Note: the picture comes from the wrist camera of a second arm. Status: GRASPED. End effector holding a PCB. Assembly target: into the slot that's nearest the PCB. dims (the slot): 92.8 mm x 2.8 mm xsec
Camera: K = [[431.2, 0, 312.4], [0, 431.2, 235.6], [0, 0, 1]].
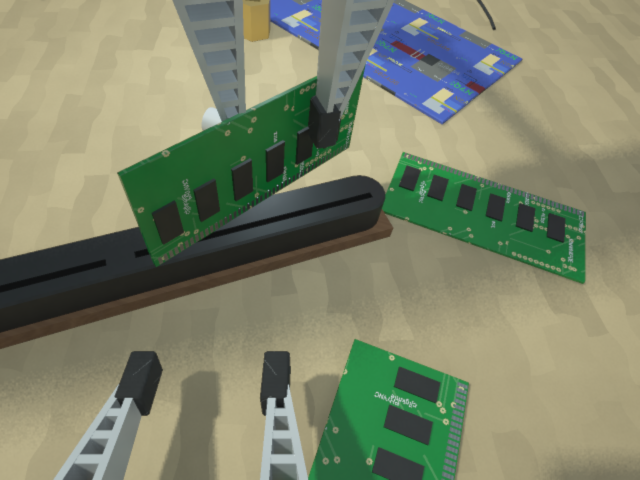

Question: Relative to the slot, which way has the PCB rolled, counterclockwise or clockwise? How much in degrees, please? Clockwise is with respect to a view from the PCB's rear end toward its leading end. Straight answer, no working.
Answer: 22 degrees counterclockwise
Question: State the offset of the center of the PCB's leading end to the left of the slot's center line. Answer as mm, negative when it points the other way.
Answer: -0.6
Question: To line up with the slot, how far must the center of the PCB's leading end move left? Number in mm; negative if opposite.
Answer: 0.6
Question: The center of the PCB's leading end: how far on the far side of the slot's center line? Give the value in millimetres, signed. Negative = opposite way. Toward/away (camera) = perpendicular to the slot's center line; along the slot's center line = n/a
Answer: 6.5
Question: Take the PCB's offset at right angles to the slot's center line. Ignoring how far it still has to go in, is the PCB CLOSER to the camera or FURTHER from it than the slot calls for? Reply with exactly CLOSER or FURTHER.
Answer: FURTHER
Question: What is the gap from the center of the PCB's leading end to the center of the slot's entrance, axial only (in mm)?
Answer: 6.0
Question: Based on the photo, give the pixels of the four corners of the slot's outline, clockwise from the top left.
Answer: [137, 250], [367, 192], [370, 197], [138, 257]
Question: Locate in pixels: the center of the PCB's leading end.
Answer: [263, 198]
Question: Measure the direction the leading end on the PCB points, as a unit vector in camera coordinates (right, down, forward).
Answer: [-0.08, 0.59, 0.81]
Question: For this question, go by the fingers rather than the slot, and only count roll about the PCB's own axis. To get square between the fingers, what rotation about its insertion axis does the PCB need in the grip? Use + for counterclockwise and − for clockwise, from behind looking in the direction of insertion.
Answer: -22°
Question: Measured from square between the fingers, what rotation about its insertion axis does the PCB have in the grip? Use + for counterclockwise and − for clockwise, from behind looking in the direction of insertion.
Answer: 22°
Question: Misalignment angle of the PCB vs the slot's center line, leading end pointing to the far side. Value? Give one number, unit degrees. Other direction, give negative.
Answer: 0
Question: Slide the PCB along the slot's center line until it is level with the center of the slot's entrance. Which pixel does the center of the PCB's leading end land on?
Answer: [263, 209]
